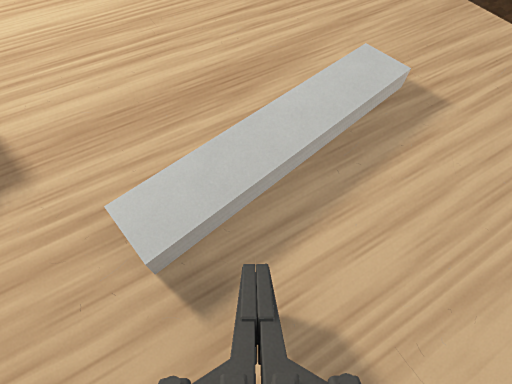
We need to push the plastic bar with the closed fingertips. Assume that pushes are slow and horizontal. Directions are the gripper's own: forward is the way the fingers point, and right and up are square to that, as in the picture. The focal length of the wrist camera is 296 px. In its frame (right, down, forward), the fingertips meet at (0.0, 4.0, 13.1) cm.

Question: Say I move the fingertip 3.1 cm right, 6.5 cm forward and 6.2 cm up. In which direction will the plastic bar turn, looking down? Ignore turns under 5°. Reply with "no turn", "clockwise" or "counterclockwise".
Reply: no turn

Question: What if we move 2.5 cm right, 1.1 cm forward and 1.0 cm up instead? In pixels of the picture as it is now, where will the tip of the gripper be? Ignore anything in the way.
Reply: (308, 249)

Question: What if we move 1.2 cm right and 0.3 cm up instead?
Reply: (283, 277)

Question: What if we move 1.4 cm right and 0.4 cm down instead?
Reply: (286, 290)

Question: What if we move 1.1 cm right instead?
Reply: (279, 282)
